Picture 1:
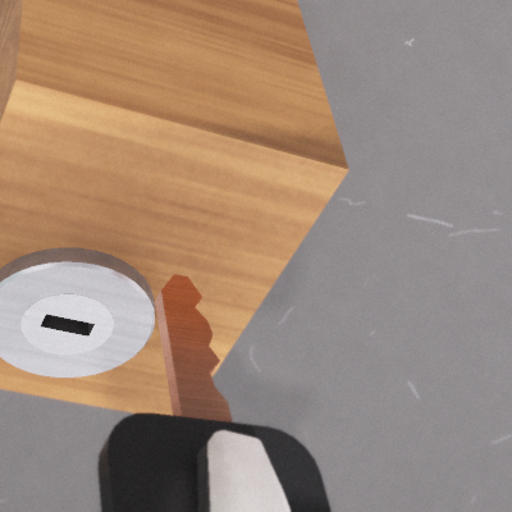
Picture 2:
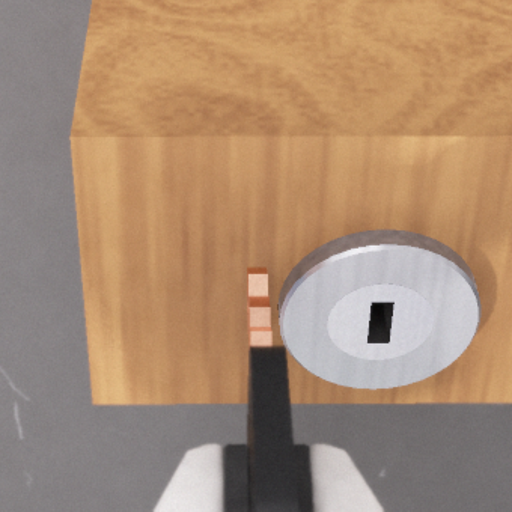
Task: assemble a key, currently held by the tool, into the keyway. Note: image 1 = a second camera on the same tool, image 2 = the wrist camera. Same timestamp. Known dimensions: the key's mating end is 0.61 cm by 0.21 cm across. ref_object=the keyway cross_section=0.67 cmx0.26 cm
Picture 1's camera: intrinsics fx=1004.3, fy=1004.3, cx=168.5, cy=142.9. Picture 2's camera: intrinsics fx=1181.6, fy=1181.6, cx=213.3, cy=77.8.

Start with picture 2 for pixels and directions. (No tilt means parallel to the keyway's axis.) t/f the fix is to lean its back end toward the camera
false
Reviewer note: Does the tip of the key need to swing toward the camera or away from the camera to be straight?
The tip needs to swing 4.0° toward the camera.
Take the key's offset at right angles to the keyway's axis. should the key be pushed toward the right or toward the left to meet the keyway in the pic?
toward the right
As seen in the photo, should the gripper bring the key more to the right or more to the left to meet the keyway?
It should bring it more to the right.
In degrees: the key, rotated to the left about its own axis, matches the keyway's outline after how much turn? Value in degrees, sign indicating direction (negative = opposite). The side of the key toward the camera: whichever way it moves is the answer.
0.0
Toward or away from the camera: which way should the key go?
Away from the camera
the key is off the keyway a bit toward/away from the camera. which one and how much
toward, 11.4 mm
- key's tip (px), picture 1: (177, 280)
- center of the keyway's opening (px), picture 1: (67, 325)
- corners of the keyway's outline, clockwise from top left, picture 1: (46, 313), (95, 323), (88, 336), (40, 326)
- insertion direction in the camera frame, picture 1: [-0.06, -0.64, 0.77]
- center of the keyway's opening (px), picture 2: (380, 322)
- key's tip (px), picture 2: (256, 273)
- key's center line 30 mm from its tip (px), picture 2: (267, 498)
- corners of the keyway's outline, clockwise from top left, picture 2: (371, 301), (394, 301), (389, 343), (366, 343)
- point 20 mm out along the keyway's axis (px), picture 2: (404, 468)
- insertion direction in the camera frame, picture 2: [0.00, -0.56, 0.83]
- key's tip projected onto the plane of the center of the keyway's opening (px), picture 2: (255, 260)
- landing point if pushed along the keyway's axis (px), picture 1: (176, 268)
